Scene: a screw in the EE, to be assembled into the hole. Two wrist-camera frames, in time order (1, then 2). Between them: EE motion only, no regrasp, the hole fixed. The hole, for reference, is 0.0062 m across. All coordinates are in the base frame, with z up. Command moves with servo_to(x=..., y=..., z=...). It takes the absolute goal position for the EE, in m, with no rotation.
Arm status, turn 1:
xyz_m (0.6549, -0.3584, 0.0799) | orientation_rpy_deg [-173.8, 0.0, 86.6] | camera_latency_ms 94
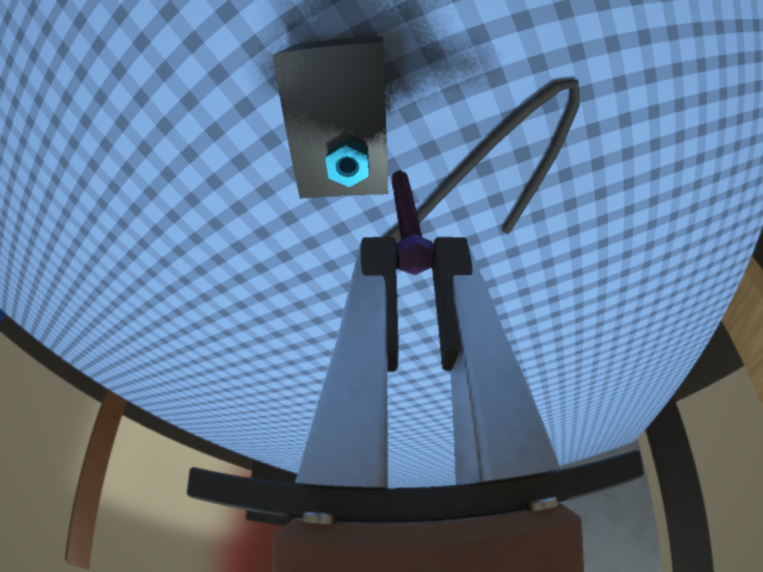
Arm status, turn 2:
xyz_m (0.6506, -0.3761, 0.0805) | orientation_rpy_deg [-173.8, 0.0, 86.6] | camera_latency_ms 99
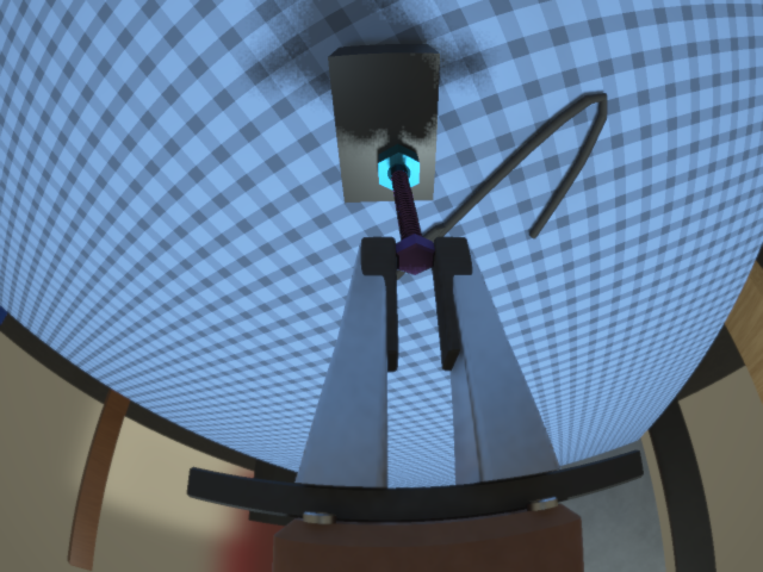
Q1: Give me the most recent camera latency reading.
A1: 99 ms
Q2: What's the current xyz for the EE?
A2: (0.6506, -0.3761, 0.0805)
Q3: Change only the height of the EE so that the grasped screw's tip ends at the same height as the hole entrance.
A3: servo_to(x=0.6506, y=-0.3761, z=0.0762)
